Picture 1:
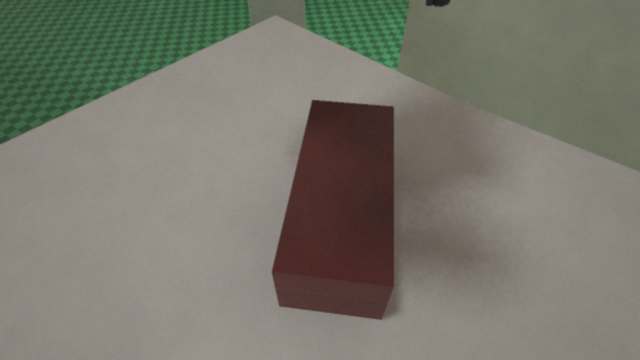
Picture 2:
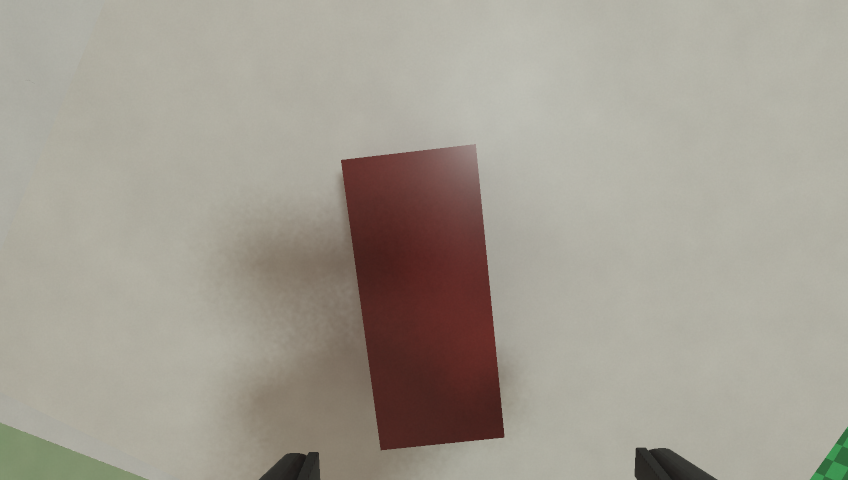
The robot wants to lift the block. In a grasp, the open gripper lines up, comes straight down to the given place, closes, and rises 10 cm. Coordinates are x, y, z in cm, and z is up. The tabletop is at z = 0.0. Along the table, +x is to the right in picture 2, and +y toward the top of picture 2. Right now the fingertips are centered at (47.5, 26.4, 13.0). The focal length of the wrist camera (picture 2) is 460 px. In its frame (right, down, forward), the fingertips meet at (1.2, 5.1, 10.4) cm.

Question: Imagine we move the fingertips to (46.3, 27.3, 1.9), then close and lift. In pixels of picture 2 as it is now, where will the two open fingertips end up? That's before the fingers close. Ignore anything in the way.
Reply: (349, 298) and (503, 295)

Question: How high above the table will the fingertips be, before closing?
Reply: 1.9 cm

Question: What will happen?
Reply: It's held firmly, and lifts cleanly.
